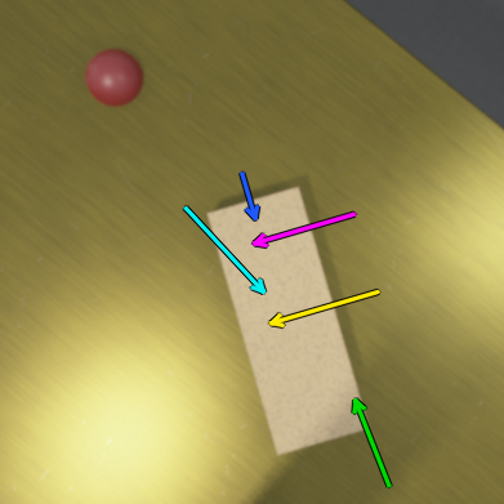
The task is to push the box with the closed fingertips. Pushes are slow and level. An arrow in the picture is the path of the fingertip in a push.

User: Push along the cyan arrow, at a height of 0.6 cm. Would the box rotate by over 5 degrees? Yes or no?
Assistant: Yes
